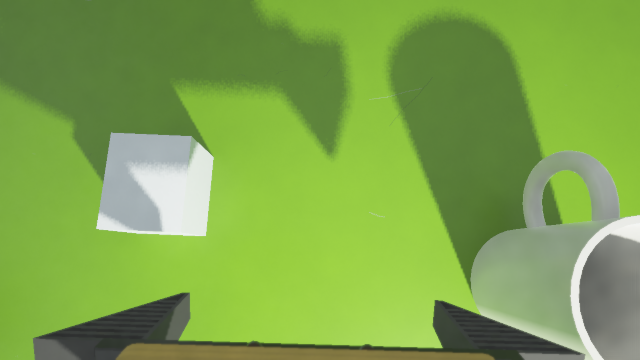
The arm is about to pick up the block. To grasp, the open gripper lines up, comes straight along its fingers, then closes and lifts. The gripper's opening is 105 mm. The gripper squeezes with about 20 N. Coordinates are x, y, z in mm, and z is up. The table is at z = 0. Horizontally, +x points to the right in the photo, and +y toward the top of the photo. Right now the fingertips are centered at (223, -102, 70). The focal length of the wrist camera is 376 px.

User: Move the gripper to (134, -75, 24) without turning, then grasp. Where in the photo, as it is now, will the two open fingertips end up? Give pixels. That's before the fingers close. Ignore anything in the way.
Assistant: (61, 243) and (248, 249)

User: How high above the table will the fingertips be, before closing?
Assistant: 24 mm

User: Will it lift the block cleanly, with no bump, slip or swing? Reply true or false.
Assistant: false
